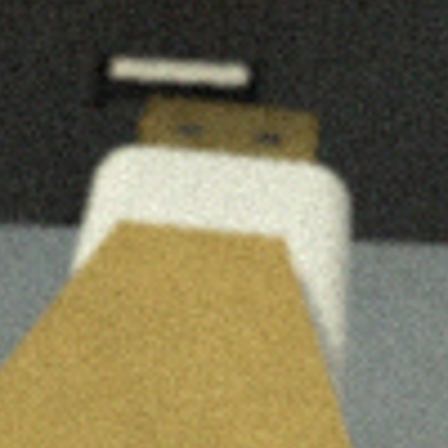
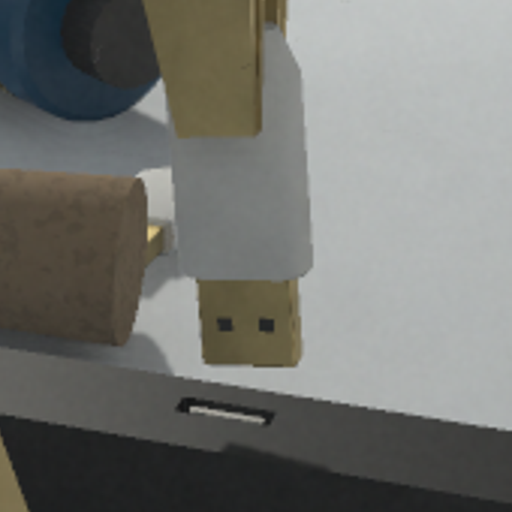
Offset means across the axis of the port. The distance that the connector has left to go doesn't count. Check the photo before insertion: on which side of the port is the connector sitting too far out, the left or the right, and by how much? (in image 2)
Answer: The right, 3.1 mm
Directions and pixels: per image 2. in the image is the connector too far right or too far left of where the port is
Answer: too far right
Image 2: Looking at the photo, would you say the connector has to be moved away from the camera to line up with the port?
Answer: Yes
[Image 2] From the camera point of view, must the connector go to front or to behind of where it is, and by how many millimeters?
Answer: To behind, 0.8 mm
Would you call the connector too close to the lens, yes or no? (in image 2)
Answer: Yes
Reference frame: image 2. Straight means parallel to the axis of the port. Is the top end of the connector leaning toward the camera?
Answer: No
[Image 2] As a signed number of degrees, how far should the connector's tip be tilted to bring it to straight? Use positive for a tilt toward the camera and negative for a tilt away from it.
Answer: -2°
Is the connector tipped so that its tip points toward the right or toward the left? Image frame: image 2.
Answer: Its tip points toward the right.
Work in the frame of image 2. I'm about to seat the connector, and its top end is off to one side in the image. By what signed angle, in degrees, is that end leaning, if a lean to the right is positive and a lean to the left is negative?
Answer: -7°
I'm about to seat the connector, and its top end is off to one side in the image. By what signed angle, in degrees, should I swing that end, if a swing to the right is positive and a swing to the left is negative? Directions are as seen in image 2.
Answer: 7°
